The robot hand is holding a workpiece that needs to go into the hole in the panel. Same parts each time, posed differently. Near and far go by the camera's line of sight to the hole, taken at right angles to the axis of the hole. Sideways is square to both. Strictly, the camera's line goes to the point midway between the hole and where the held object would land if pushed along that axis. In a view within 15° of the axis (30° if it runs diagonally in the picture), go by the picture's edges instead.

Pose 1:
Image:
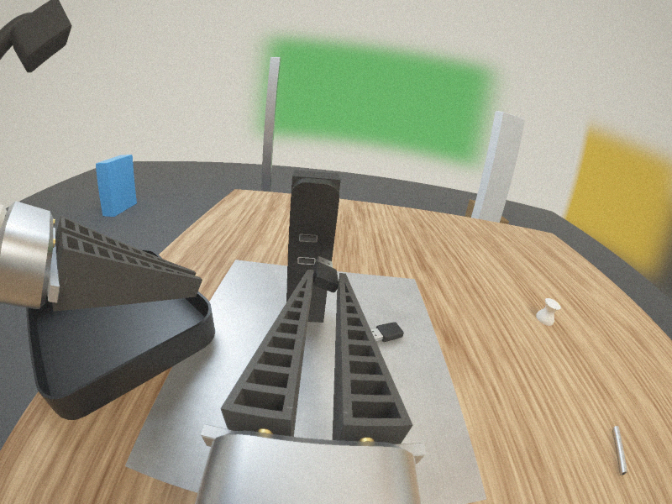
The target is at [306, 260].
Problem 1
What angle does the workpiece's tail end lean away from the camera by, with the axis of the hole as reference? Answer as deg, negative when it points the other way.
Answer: 0
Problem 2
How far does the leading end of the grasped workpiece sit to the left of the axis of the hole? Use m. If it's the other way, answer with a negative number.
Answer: -0.0137
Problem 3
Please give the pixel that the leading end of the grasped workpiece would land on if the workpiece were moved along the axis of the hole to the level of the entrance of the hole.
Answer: [324, 260]
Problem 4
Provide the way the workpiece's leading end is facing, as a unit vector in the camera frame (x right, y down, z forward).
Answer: [-0.07, -0.46, 0.88]

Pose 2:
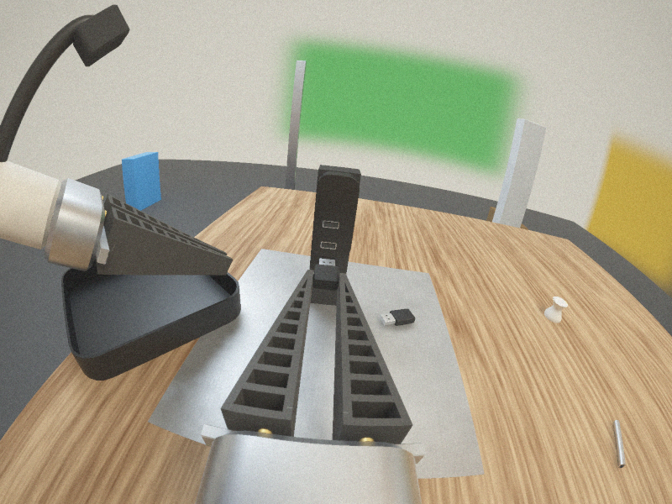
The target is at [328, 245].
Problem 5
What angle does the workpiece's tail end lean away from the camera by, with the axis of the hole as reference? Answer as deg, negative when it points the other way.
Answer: 0
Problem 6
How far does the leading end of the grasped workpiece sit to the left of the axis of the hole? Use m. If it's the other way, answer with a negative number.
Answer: 0.0000
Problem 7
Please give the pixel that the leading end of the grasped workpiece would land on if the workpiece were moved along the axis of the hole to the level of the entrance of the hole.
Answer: [328, 245]
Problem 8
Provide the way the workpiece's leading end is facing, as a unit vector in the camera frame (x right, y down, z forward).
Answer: [0.01, -0.45, 0.89]

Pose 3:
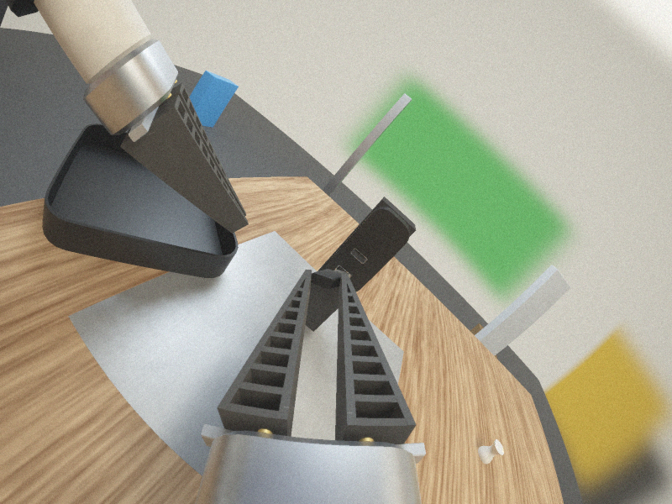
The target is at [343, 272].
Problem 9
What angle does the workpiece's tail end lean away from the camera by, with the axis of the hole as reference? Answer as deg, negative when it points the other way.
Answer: -4
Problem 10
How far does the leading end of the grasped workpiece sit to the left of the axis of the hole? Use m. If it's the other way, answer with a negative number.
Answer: -0.0007
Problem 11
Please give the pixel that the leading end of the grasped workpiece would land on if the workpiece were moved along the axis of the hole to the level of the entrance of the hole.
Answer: [345, 270]
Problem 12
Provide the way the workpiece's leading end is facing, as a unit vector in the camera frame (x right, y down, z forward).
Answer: [0.48, -0.07, 0.88]

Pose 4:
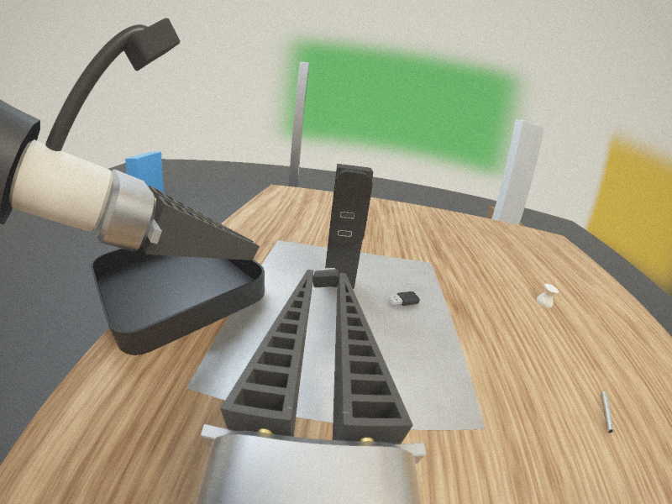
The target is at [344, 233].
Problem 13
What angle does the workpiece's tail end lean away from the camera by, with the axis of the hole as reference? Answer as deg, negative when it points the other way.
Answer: -18
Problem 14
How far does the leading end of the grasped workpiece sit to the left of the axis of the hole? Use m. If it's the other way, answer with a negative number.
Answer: 0.0149
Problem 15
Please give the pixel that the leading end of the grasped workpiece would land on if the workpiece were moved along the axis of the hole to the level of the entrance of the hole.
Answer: [329, 235]
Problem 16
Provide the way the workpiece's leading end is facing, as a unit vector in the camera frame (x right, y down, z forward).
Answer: [0.01, -0.15, 0.99]

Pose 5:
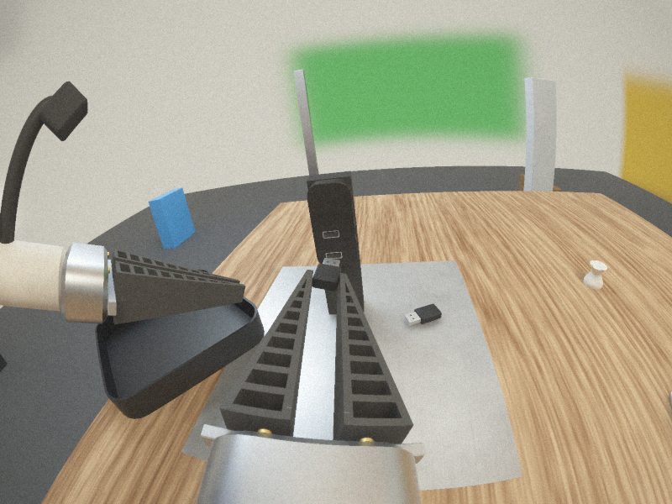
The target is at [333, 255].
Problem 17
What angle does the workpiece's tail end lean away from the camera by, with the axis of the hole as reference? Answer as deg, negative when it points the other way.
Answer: 1
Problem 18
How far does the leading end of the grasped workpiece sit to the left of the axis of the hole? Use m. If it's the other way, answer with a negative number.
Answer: 0.0009
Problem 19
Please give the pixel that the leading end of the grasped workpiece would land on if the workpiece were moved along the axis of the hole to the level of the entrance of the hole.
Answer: [333, 250]
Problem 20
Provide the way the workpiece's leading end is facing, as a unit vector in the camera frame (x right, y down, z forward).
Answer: [0.15, -0.46, 0.88]

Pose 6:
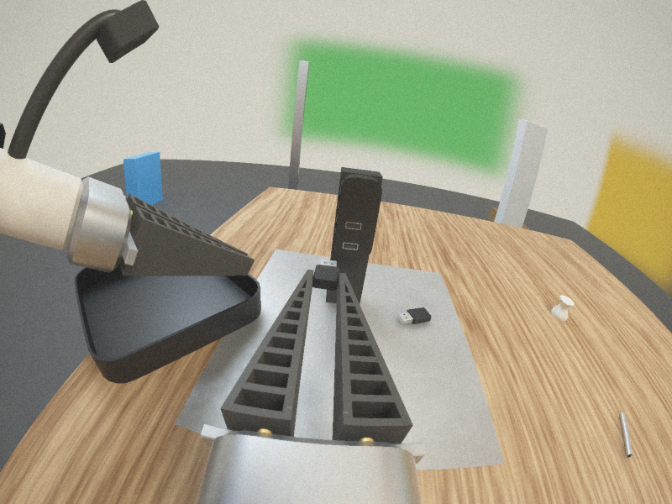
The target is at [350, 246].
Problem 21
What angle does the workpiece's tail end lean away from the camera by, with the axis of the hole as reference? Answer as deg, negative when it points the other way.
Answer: -2
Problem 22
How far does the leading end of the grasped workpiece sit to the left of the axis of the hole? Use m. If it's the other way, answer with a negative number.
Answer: 0.0177
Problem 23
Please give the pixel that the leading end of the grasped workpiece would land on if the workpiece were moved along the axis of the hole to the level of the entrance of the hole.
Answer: [330, 243]
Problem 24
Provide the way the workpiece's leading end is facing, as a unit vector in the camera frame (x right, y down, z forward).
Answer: [0.07, -0.42, 0.91]

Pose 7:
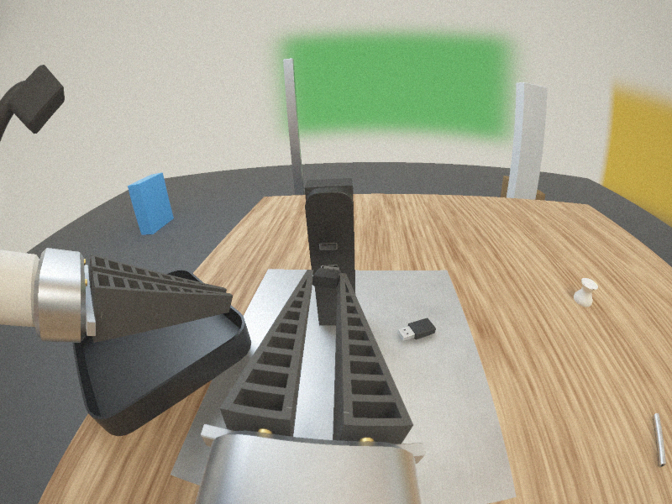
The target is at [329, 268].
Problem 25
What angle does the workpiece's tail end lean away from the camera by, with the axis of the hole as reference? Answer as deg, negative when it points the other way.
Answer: -16
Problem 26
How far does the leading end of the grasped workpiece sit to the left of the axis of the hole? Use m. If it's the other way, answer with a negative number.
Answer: -0.0016
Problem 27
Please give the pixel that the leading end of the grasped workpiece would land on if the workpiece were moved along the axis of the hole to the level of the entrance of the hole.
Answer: [331, 268]
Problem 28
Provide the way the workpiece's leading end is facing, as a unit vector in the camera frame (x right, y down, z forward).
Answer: [0.14, -0.21, 0.97]

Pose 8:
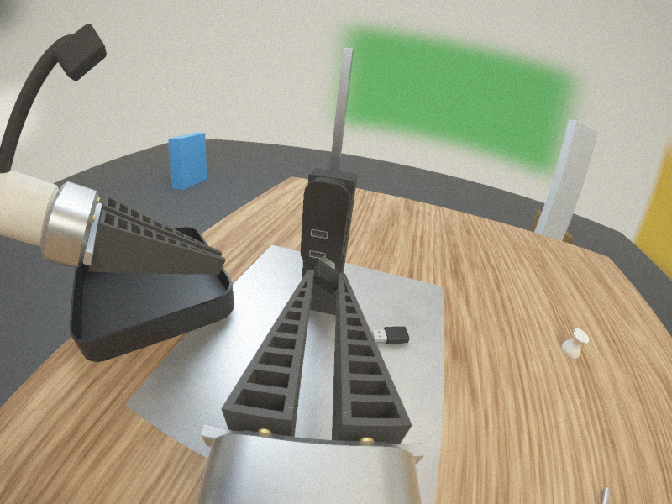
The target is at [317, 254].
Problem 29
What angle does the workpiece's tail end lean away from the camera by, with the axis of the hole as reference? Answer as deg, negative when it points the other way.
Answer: -6
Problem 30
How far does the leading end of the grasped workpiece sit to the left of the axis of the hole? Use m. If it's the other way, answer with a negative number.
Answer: -0.0092
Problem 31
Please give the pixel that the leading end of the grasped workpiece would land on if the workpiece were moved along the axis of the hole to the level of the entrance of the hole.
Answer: [330, 254]
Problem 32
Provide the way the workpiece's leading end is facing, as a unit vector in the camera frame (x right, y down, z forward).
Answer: [0.01, -0.45, 0.89]
